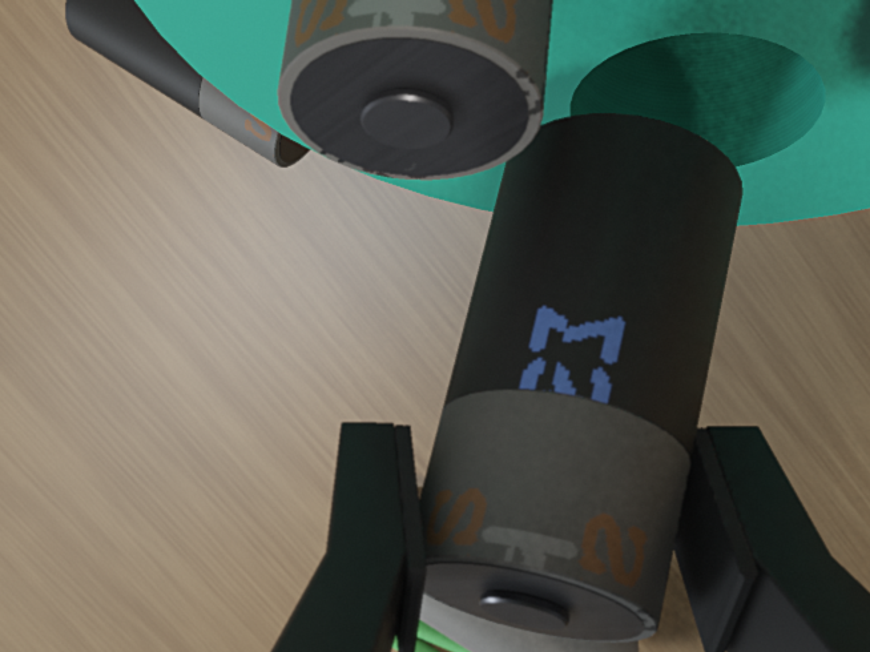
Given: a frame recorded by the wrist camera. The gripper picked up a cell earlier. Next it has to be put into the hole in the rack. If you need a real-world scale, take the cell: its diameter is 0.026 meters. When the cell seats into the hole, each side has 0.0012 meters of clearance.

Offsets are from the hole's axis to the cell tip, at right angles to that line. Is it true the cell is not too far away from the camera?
Yes

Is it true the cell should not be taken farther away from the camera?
No

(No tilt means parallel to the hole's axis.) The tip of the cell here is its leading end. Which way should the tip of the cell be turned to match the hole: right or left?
Left

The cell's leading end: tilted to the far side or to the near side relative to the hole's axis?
far side

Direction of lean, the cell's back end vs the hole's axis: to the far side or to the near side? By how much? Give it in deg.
near side, 2°
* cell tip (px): [621, 181]
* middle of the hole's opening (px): [693, 108]
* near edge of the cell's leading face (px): [622, 110]
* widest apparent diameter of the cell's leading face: 238 px
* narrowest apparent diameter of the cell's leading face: 129 px
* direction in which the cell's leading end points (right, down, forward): [0.27, -0.92, 0.28]
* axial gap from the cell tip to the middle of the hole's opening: 13.0 mm
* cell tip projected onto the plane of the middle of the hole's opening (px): [627, 81]
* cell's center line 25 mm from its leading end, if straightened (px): [607, 388]
